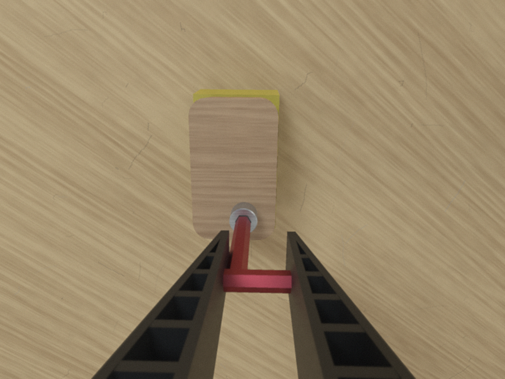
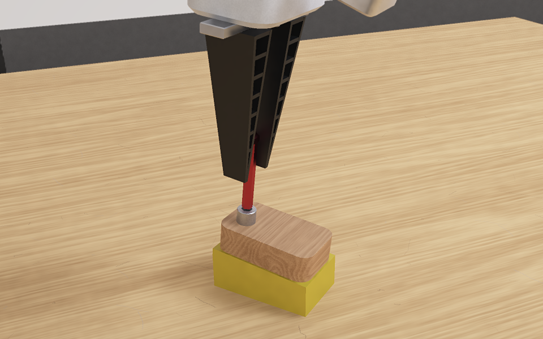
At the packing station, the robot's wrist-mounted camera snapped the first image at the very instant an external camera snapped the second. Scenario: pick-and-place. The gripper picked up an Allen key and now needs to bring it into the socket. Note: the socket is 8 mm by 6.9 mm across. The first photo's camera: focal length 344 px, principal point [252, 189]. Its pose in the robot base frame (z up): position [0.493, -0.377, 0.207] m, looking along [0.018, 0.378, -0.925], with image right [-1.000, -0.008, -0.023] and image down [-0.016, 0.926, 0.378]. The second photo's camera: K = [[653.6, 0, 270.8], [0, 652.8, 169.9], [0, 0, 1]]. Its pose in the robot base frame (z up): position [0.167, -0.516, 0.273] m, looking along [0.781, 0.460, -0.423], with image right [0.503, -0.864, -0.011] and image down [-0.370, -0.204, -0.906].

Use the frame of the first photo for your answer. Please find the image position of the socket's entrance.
[243, 221]
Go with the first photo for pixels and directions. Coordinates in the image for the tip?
[243, 222]
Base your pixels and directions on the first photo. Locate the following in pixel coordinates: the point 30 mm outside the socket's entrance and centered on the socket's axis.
[239, 249]
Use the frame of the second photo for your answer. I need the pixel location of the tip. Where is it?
[247, 207]
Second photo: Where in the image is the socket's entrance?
[246, 208]
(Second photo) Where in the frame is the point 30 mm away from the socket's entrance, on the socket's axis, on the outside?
[249, 170]
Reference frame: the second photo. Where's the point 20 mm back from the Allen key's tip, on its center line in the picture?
[248, 181]
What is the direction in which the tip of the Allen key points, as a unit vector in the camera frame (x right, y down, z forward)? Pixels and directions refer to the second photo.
[-0.08, 0.88, 0.47]
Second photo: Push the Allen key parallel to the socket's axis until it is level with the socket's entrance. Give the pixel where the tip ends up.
[246, 208]
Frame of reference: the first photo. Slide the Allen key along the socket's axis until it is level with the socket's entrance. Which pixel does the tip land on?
[243, 221]
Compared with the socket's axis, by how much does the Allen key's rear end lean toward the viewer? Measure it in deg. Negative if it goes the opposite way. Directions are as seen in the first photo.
0
